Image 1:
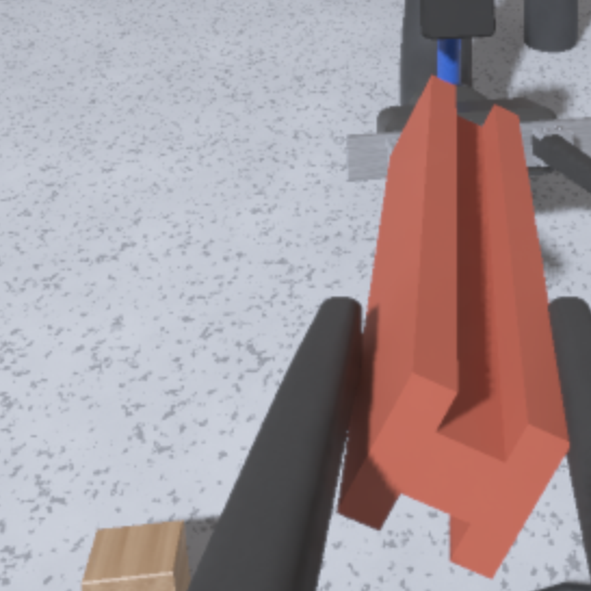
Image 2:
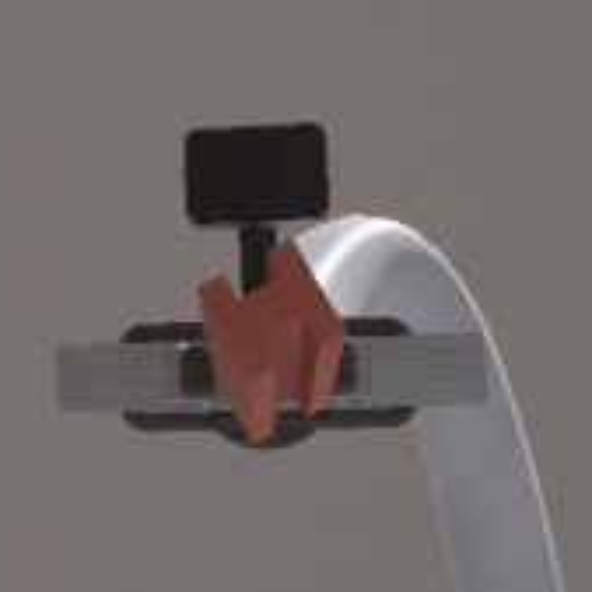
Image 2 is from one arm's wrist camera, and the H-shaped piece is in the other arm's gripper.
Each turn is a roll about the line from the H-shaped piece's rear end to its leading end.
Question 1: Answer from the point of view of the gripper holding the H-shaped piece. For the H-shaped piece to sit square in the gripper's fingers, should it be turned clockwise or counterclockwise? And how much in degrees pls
26.4° counterclockwise

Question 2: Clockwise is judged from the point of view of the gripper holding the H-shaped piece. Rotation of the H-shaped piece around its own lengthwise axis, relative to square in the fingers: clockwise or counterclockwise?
clockwise

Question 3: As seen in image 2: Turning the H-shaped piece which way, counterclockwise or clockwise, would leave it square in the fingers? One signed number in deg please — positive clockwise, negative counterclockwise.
26.4

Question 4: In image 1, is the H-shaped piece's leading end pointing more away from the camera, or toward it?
away
